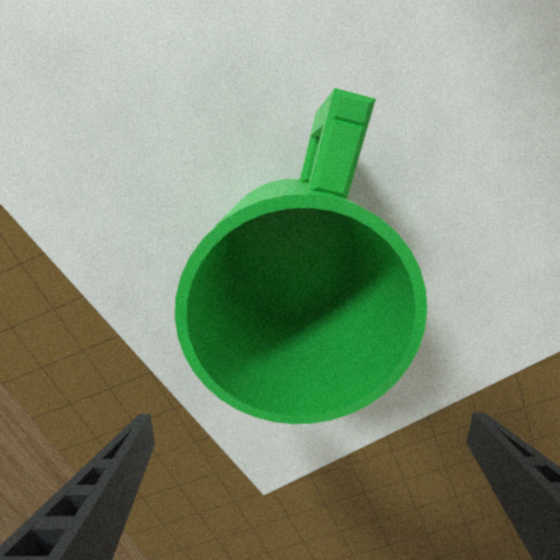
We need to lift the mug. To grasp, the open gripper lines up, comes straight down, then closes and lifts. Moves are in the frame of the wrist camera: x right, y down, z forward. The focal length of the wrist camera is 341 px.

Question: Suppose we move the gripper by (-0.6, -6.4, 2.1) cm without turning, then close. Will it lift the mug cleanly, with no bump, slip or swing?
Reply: Yes.
